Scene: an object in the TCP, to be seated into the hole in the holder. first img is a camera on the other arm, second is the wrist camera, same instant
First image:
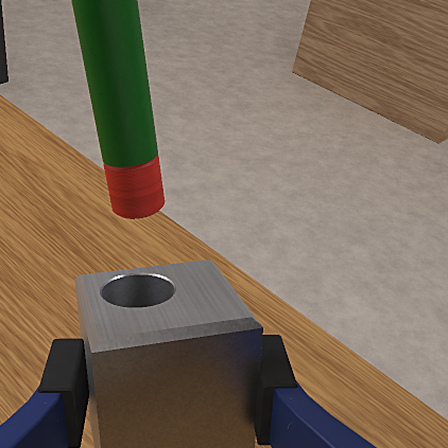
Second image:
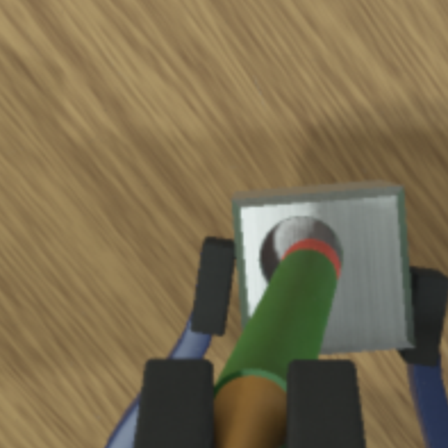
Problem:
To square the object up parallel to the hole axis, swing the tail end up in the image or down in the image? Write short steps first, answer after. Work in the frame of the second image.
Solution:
Leading end at [310, 267]
50 mm back along its center line: [291, 317]
If it were straight, that would be at [323, 293]
The difference has a component of 23.7 px down in the image
At about 5.36 px/mm, that's 23.7 / 5.36 = 4.4 mm
Its tail end leans asin(4.4 / 50) = 5° that way, so its leading end points up in the image
Answer: up
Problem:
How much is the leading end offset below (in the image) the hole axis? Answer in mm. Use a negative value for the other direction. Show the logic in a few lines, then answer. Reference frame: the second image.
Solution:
Leading end at [310, 267], hole at [301, 258]
Gap along the axis ≈ 22.8 mm
Pushed straight in, it lands at [306, 258]
Its miss has a component of 0.0 px up in the image
Scale that way ≈ 4.09 px/mm
Offset = 0.0 / 4.09 = 0.0 mm
Answer: 0.0
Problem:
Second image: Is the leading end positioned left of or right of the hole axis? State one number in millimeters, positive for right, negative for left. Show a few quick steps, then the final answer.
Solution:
Leading end at [310, 267], hole at [301, 258]
Gap along the axis ≈ 22.8 mm
Pushed straight in, it lands at [306, 258]
Its miss has a component of 5.2 px right
Scale that way ≈ 4.1 px/mm
Offset = 5.2 / 4.1 = 1.3 mm
Answer: 1.3
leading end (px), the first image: [139, 208]
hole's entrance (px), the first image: [138, 289]
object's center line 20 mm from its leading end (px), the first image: [126, 130]
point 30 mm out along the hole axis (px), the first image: [132, 180]
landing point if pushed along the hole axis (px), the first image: [142, 288]
